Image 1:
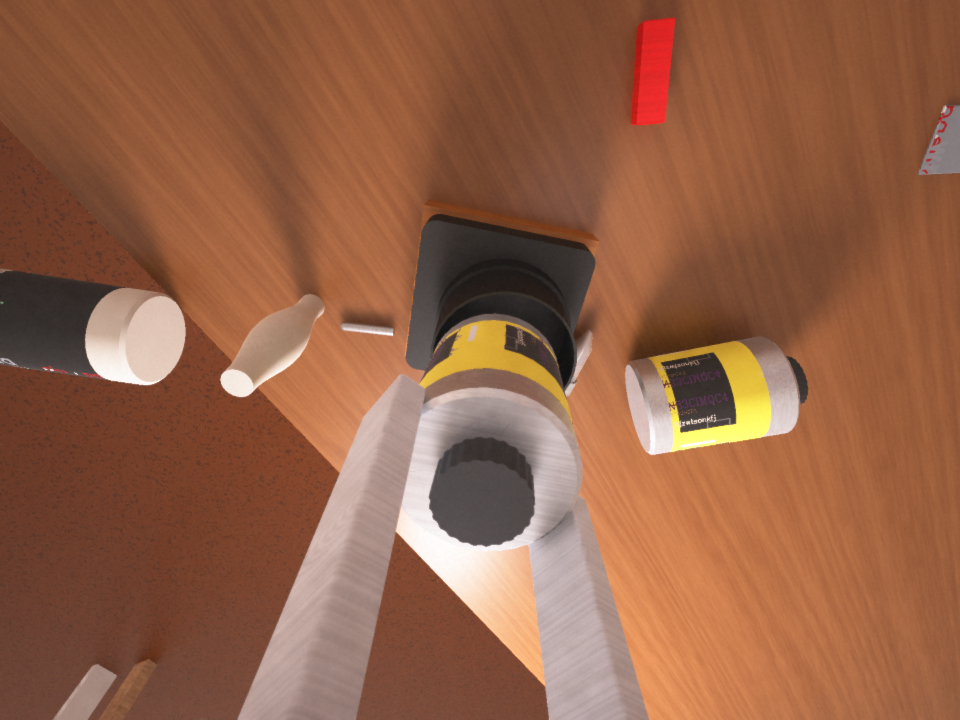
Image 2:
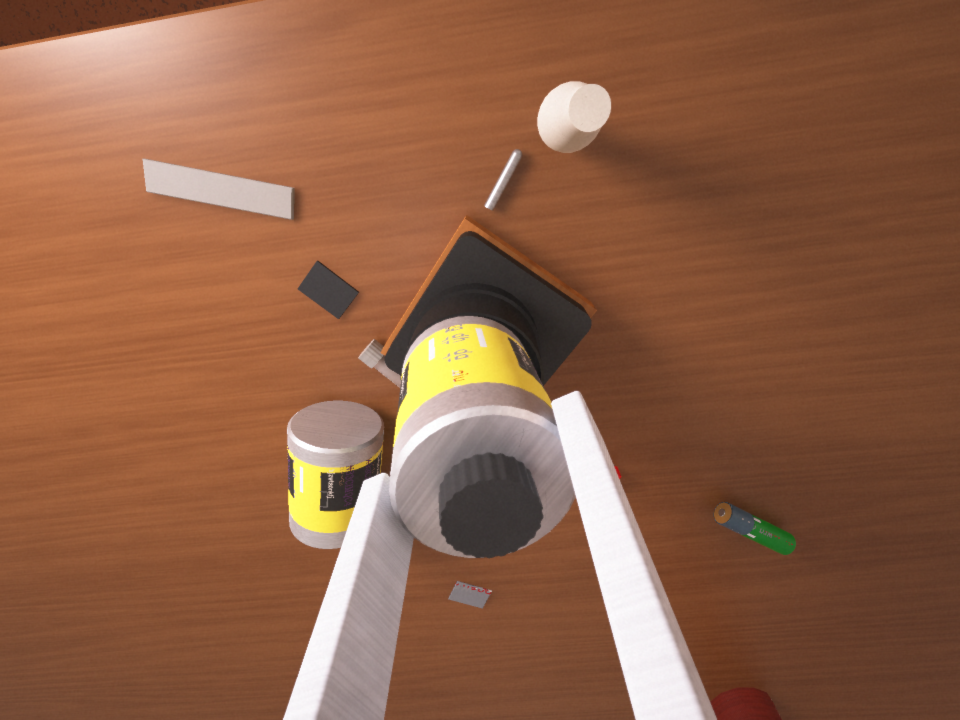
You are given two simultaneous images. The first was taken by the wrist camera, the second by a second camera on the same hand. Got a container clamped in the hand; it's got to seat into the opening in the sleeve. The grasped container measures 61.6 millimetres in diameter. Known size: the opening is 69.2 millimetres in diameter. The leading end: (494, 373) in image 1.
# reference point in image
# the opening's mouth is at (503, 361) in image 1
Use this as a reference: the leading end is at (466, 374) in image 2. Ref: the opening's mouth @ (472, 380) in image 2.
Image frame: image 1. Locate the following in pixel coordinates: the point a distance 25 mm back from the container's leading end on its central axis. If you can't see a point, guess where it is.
(491, 396)
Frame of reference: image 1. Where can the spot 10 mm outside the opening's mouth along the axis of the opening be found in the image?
(503, 371)
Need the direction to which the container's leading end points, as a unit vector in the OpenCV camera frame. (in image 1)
[0.07, -0.37, 0.93]
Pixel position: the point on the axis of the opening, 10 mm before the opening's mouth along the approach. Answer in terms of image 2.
(471, 390)
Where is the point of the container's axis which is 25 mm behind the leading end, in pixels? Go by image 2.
(471, 400)
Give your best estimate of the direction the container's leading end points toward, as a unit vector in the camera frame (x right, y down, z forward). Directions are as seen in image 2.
[-0.11, -0.42, 0.90]
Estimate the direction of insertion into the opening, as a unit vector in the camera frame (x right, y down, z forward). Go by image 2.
[0.02, -0.41, 0.91]
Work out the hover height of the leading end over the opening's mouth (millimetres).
4.7
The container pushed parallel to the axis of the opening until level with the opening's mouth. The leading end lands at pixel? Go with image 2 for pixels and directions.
(466, 370)
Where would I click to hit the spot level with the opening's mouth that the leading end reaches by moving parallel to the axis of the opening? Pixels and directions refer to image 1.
(494, 369)
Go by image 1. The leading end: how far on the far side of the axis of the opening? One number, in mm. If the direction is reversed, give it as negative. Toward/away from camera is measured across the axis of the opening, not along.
4.4
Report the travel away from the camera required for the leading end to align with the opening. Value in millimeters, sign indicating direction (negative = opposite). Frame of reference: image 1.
-4.4
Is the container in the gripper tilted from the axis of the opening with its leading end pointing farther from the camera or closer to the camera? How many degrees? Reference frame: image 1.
7 degrees farther
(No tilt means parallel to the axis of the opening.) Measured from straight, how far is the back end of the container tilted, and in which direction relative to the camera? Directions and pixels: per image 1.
7°, toward the camera
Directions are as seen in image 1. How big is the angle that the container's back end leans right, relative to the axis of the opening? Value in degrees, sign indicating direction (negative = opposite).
-2
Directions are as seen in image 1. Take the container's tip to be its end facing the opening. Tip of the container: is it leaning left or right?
Right.
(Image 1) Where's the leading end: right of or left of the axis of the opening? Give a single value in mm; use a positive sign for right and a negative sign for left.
-4.5
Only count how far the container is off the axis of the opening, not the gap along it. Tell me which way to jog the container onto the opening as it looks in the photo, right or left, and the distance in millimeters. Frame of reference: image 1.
Right, 4.5 millimeters
